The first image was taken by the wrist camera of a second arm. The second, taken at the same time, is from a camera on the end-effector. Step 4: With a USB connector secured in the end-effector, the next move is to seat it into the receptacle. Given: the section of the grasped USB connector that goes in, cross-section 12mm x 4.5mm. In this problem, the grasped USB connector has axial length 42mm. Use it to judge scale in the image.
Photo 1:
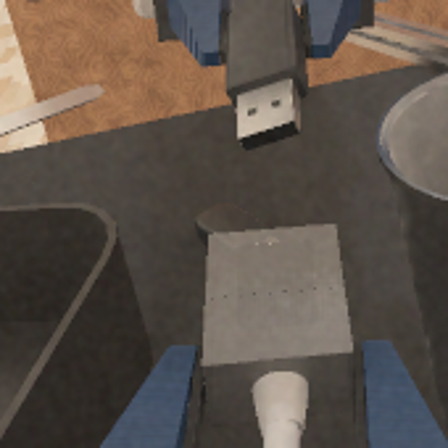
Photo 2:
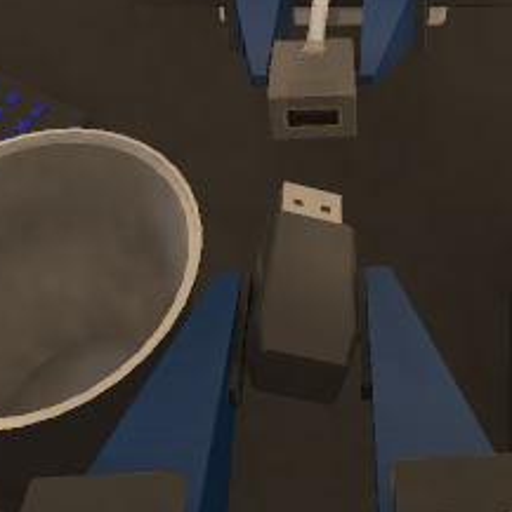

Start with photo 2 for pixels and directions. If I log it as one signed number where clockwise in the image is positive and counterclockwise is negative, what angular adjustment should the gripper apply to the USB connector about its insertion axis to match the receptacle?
-19°
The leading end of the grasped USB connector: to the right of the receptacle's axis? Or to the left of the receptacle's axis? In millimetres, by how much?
Left, 0.3 mm
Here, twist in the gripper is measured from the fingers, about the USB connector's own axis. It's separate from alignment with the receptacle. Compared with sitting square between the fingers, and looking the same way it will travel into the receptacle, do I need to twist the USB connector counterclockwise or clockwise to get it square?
counterclockwise
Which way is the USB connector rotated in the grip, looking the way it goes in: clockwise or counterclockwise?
clockwise
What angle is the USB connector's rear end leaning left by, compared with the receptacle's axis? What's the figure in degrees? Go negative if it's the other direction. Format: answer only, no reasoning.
1
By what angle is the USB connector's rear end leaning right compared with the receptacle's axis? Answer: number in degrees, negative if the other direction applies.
-1
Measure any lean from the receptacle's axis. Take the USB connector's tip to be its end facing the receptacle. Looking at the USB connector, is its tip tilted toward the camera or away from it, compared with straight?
away
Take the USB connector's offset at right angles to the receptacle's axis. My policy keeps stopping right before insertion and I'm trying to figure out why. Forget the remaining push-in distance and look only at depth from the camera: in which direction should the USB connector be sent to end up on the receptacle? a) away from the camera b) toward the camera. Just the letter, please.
a
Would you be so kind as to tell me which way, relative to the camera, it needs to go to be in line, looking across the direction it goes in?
Away from the camera
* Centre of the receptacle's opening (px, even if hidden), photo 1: (274, 256)
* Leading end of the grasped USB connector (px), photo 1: (269, 136)
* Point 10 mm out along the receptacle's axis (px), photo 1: (272, 212)
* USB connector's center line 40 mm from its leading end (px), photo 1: (264, 9)
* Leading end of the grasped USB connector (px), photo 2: (309, 196)
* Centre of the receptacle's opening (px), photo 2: (313, 117)
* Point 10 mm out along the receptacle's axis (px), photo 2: (312, 145)
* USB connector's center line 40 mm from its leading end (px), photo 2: (300, 367)
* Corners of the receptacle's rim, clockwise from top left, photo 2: (286, 110), (338, 108), (339, 124), (287, 126)
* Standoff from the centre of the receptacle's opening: 28.0 mm
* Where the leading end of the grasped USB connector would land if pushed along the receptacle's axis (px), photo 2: (312, 109)
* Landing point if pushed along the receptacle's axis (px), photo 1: (274, 245)
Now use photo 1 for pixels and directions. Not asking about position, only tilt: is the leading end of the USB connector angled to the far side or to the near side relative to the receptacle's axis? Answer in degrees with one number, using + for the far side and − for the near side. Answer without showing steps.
8
